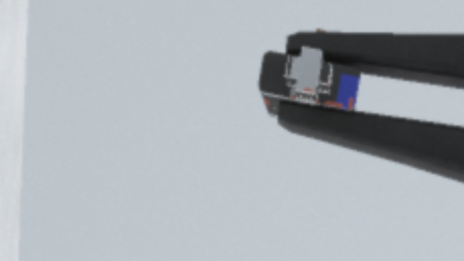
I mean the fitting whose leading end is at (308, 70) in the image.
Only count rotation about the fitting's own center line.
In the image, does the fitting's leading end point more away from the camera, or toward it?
toward

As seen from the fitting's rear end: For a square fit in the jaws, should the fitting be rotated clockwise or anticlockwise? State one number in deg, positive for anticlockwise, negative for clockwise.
-3
